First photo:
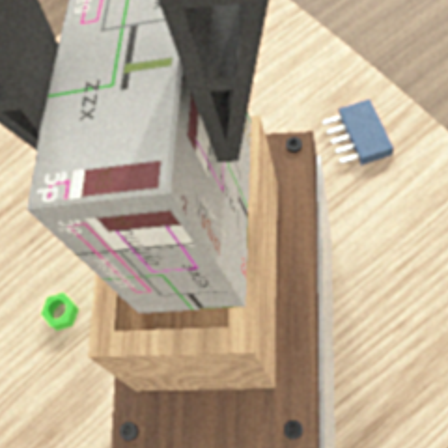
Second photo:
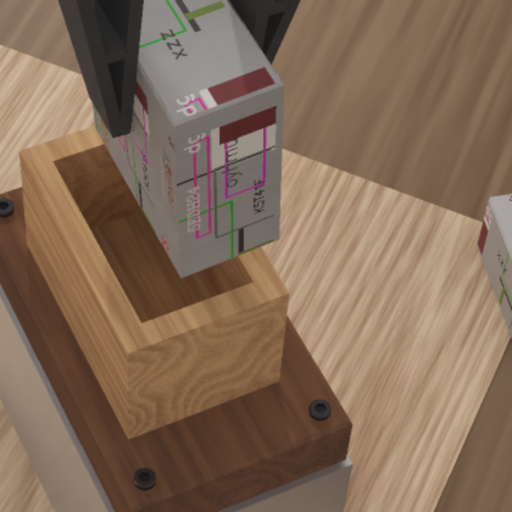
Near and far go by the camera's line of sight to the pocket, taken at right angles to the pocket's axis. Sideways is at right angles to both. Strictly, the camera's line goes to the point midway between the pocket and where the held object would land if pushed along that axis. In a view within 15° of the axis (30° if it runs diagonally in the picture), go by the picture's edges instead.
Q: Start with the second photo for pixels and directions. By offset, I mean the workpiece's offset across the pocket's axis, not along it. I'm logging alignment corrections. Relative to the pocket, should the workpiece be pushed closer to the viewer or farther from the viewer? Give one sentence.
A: It should be pushed closer to the viewer.
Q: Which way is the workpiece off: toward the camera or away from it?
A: Away from the camera, 2.1 mm.
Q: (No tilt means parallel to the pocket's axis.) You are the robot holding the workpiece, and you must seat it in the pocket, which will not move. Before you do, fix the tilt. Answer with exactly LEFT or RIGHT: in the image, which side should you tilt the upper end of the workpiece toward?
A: RIGHT
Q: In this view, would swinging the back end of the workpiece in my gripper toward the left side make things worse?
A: Yes
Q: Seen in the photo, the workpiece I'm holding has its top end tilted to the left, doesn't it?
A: Yes
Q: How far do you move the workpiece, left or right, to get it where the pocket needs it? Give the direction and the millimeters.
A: 7.1 mm left
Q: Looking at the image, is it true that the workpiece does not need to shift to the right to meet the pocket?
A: Yes
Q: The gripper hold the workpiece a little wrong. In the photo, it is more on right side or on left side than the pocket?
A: Right side
